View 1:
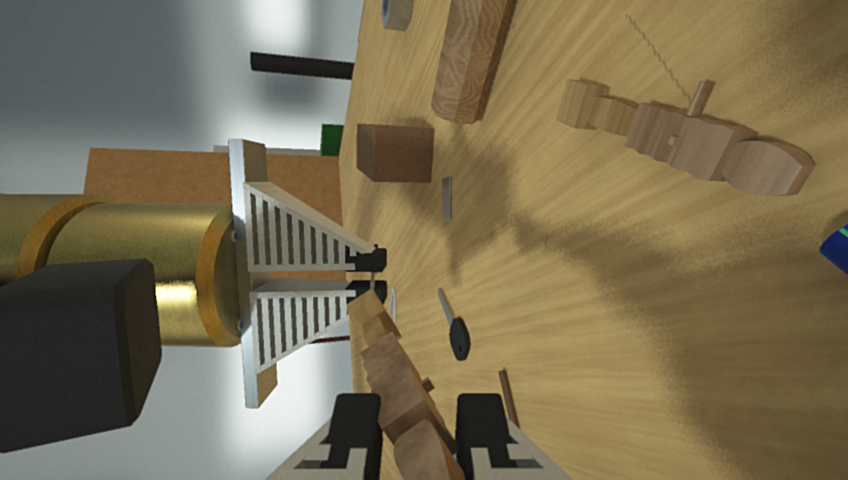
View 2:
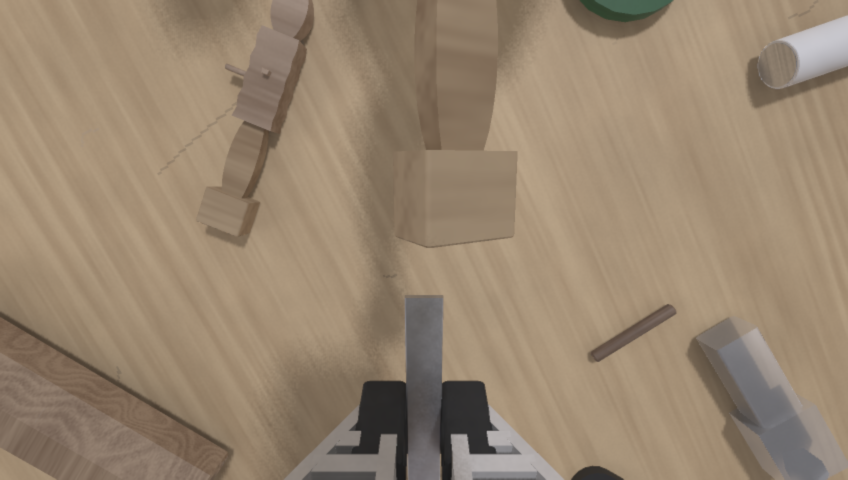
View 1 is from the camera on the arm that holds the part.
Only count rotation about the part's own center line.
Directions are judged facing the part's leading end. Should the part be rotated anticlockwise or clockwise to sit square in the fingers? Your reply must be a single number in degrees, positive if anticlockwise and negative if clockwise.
30
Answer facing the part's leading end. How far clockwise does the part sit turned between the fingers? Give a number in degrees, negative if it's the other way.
30
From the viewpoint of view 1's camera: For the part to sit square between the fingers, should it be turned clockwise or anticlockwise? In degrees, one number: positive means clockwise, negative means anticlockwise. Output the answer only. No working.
30
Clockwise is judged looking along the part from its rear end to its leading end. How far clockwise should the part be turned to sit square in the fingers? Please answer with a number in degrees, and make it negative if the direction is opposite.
30
